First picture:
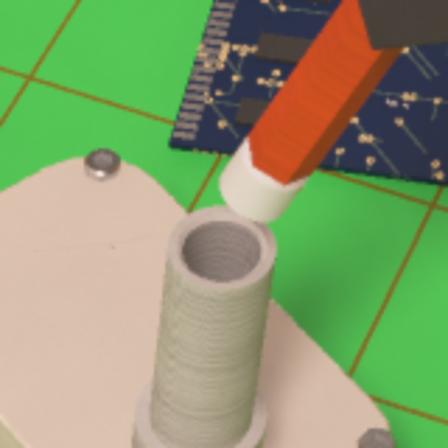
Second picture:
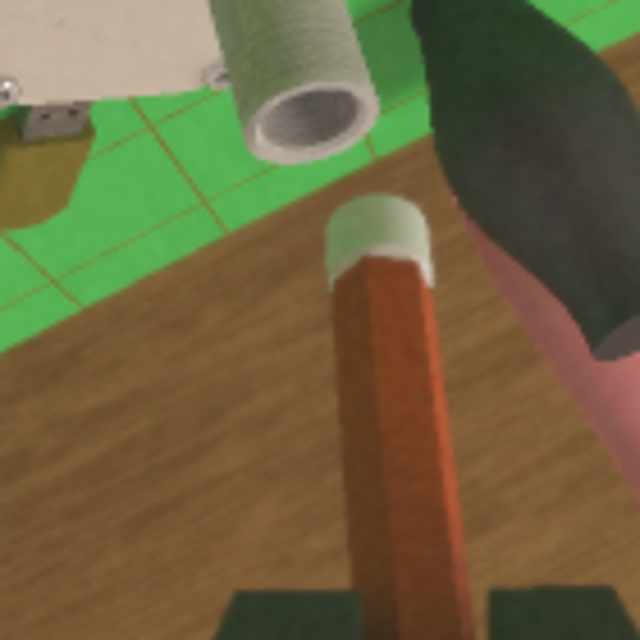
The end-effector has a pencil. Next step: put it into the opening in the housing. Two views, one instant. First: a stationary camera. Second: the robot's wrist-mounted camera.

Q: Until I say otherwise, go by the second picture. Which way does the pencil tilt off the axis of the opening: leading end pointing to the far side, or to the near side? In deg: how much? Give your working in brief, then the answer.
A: If it were straight, the pencil would be seen about 61° from end-on
It's seen about 43° from end-on
Its tail end leans 61 - 43 = 18° to the near side, so its leading end points to the far side
Final answer: 18° to the far side
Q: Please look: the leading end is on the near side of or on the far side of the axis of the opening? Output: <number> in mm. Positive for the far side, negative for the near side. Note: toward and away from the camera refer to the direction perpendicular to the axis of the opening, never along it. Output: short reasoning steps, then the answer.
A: The second picture: leading end at [375, 224], opening at [311, 123]
The first picture: leading end at [250, 196], opening at [222, 247]
Let g be the gap along the axis, d the offset away from the second picture's camera, and s the offset to the right in the second picture
s ≈ 3.1 mm
In the second picture it looks 11.0 mm out along the axis: 0.84 g + 0.55 d - 0.01 s = 11.0
In the first picture it looks 2.7 mm across the axis (right is positive): -0.91 d - 0.41 s = 2.7
Solving: g = 16.0 mm, d = -4.4 mm
Final answer: -4.4
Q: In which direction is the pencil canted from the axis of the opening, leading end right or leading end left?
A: Right
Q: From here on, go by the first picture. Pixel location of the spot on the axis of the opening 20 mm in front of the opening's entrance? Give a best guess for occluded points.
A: [235, 146]
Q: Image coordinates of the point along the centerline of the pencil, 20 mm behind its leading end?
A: [318, 101]
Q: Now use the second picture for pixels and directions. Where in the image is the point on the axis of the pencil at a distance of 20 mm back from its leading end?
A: [390, 382]
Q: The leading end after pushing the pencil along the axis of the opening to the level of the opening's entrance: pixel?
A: [334, 92]
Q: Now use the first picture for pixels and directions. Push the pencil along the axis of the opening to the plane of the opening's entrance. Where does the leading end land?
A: [239, 276]
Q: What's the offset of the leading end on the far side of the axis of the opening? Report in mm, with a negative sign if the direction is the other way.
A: -4.6
